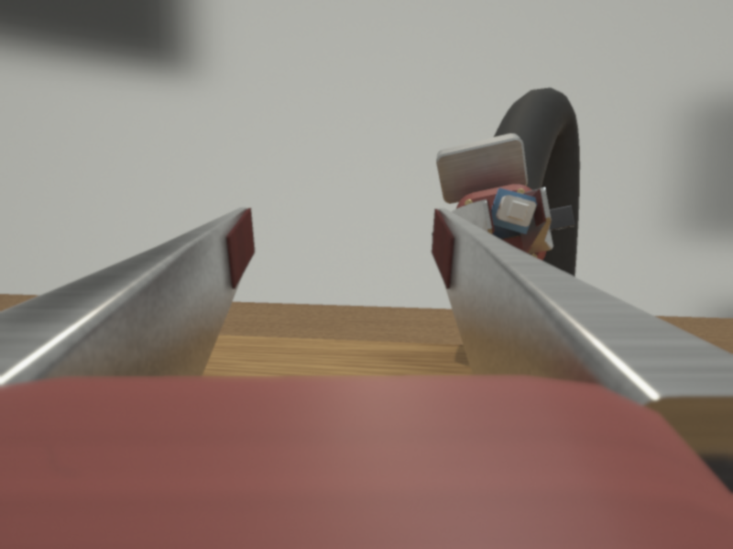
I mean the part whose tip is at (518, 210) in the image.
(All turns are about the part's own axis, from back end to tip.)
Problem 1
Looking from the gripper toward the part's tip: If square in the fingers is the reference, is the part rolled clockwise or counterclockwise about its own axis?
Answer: Counterclockwise

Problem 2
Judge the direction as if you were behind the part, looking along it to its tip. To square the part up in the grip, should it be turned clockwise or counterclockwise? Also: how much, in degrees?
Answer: 28 degrees clockwise

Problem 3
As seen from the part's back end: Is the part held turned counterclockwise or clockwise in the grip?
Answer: Counterclockwise

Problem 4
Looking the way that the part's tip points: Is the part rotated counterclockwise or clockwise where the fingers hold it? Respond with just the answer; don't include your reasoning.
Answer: Counterclockwise
